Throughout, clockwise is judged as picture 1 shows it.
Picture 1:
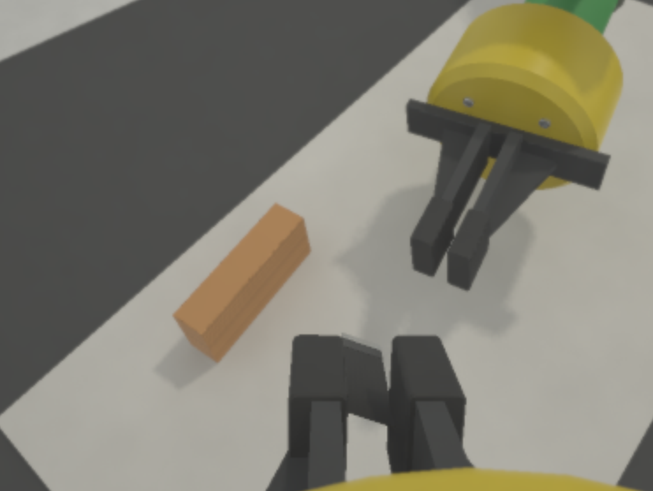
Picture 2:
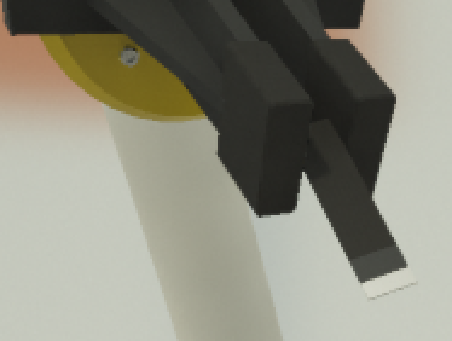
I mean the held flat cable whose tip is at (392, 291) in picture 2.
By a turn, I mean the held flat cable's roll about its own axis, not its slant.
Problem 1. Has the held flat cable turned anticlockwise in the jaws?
no
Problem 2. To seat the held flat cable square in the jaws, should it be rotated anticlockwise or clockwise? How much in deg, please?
anticlockwise, 18°
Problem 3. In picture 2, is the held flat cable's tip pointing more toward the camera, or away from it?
toward
